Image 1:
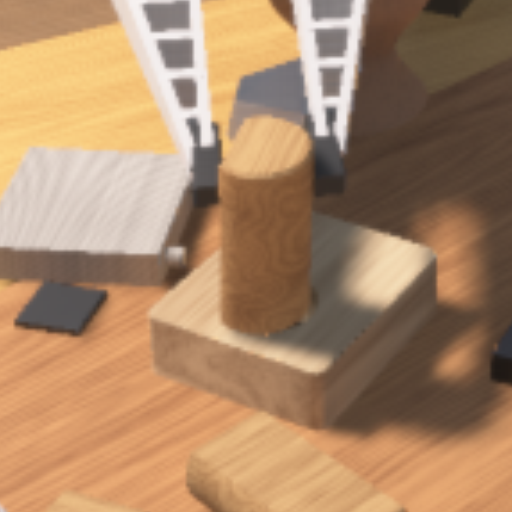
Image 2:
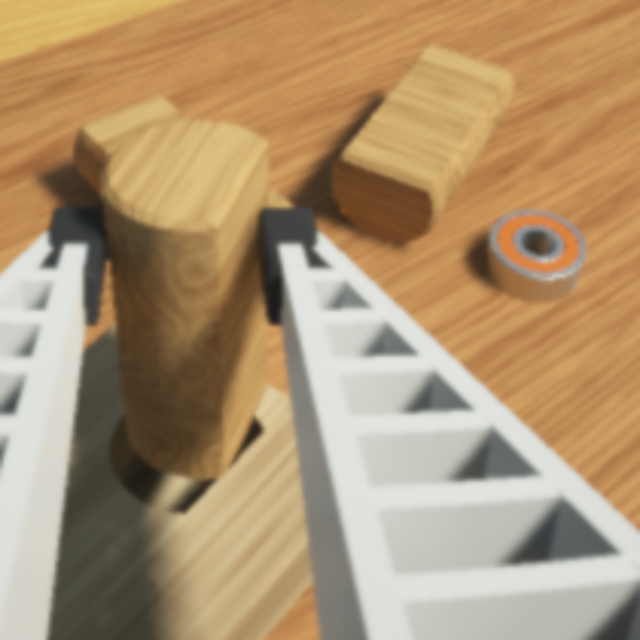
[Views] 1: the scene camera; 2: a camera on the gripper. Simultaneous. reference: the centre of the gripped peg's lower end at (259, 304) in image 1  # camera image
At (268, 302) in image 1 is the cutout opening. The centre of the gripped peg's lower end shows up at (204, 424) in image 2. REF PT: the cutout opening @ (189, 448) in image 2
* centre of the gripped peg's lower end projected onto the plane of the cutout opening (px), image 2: (204, 432)
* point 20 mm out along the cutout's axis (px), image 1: (266, 249)
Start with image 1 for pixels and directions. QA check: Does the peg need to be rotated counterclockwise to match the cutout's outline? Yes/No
No
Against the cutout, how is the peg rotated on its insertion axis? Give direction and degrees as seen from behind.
Anticlockwise 17.0°
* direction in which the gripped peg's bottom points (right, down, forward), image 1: [-0.12, 0.84, 0.53]
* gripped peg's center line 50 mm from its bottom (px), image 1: (261, 174)
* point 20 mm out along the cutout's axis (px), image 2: (190, 383)
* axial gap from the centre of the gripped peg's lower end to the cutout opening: 3 mm
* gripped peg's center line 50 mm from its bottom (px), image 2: (196, 220)
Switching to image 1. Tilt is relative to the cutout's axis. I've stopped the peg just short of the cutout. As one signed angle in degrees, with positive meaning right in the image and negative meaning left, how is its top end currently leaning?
2.5°
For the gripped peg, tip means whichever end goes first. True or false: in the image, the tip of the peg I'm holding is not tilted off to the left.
False
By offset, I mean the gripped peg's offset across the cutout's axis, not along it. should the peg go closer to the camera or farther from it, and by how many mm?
farther from the camera, 4 mm
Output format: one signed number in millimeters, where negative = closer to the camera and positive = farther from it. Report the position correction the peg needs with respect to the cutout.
4
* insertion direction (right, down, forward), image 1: [-0.06, 0.88, 0.47]
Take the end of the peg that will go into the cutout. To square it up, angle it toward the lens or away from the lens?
Toward the lens
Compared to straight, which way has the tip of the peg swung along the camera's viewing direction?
Away from the camera
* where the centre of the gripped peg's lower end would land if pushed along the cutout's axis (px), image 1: (260, 311)
